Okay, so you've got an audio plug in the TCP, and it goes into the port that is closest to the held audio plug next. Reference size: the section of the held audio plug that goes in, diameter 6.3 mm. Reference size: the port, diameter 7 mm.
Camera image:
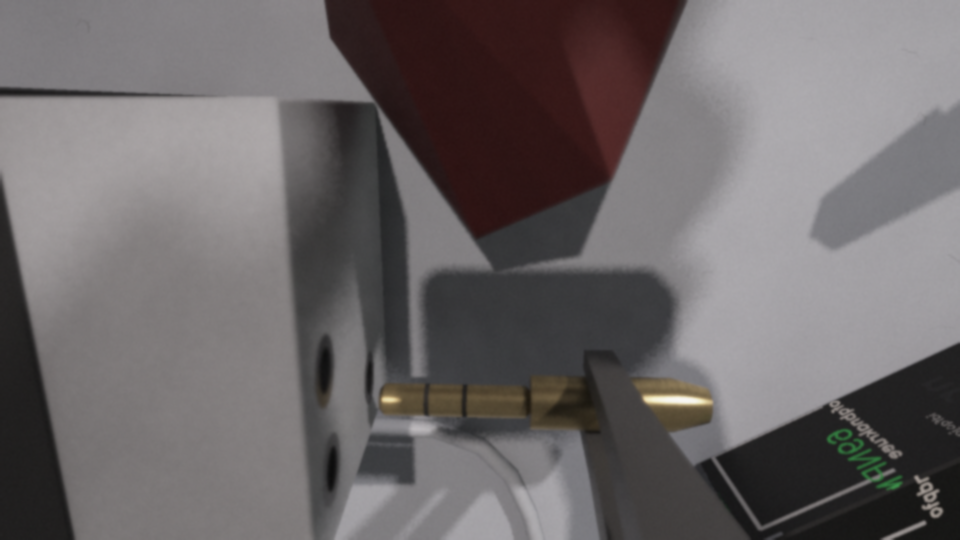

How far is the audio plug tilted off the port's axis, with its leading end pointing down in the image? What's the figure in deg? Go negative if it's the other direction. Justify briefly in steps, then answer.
Leading end at (380, 398)
50 mm back along its center line: (631, 404)
If it were straight, that would be at (629, 398)
The difference has a component of 4.9 px down in the image
At about 5.13 px/mm, that's 4.9 / 5.13 = 1.0 mm
Its tail end leans asin(1.0 / 50) = 1° that way, so its leading end points up in the image
Answer: -1
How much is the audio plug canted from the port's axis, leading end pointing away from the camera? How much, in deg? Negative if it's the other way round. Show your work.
If it were straight, the audio plug would be seen about 81° from end-on
It's seen about 79° from end-on
Its tail end leans 81 - 79 = 2° closer to the camera, so its leading end points farther from the camera
Answer: 2
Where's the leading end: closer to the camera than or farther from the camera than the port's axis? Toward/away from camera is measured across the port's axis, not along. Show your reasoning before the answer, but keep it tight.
Leading end at (380, 398), port at (369, 377)
Gap along the axis ≈ 2.9 mm
Pushed straight in, it lands at (366, 398)
Its miss has a component of 2.2 px closer to the camera
Scale that way ≈ 0.89 px/mm
Offset = 2.2 / 0.89 = 2.5 mm
Answer: closer
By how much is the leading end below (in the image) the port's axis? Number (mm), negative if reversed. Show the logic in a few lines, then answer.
Leading end at (380, 398), port at (369, 377)
Gap along the axis ≈ 2.9 mm
Pushed straight in, it lands at (366, 398)
Its miss has a component of 21.2 px down in the image
Scale that way ≈ 5.0 px/mm
Offset = 21.2 / 5.0 = 4.2 mm
Answer: 4.2
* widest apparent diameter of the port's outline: 34 px
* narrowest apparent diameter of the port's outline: 6 px
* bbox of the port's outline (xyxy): [366, 360, 372, 394]
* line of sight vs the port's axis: 80 degrees
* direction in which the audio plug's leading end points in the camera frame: [-1.00, -0.01, 0.04]
